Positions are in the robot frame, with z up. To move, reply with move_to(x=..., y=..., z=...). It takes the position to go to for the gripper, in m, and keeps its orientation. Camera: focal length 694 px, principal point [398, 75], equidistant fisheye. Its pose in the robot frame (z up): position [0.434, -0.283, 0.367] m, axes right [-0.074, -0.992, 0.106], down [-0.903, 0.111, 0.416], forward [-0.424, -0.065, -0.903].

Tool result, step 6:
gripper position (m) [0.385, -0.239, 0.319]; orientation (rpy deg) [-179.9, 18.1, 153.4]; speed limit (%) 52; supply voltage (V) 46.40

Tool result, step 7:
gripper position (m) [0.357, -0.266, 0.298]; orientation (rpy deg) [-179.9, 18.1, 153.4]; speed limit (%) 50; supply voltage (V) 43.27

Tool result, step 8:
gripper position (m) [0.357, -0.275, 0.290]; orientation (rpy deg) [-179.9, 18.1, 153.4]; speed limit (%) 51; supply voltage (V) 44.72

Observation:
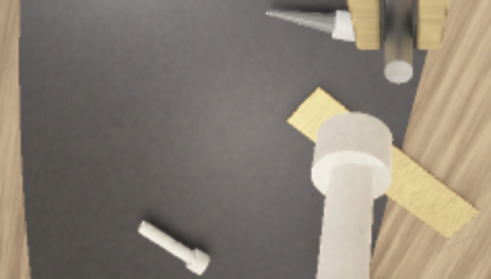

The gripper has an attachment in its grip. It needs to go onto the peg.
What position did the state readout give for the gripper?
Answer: [0.357, -0.275, 0.290]
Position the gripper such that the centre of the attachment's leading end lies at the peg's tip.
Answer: move_to(x=0.372, y=-0.284, z=0.294)
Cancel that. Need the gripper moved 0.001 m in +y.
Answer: move_to(x=0.357, y=-0.274, z=0.290)
